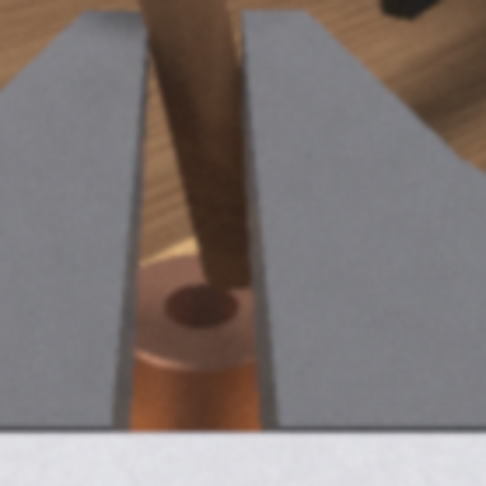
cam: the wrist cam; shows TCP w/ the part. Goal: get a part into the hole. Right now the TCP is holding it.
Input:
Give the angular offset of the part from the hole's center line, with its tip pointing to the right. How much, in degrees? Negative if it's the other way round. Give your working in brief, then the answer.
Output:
Tip at (242, 267)
20 mm back along its center line: (200, 83)
If it were straight, that would be at (245, 78)
The difference has a component of 44.5 px to the left
At about 11.2 px/mm, that's 44.5 / 11.2 = 4.0 mm
Its tail end leans asin(4.0 / 20) = 12° that way, so its tip points to the right
Answer: 12
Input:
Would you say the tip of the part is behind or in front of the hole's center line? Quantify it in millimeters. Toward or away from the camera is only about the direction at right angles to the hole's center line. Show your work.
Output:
Tip at (242, 267), hole at (201, 305)
Gap along the axis ≈ 10.3 mm
Pushed straight in, it lands at (240, 355)
Its miss has a component of 49.5 px toward the viewer
Scale that way ≈ 5.98 px/mm
Offset = 49.5 / 5.98 = 8.3 mm
Answer: In front, 8.3 mm
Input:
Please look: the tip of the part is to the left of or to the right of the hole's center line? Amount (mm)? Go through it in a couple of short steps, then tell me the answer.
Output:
Tip at (242, 267), hole at (201, 305)
Gap along the axis ≈ 10.3 mm
Pushed straight in, it lands at (240, 355)
Its miss has a component of 39.8 px to the right
Scale that way ≈ 9.96 px/mm
Offset = 39.8 / 9.96 = 4.0 mm
Answer: Right, 4.0 mm
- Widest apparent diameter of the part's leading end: 79 px
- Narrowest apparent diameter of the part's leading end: 45 px
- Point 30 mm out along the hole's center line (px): (202, 41)
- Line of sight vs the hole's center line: 55 deg
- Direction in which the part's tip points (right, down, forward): [0.20, 0.89, 0.42]
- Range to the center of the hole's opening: 15.7 cm
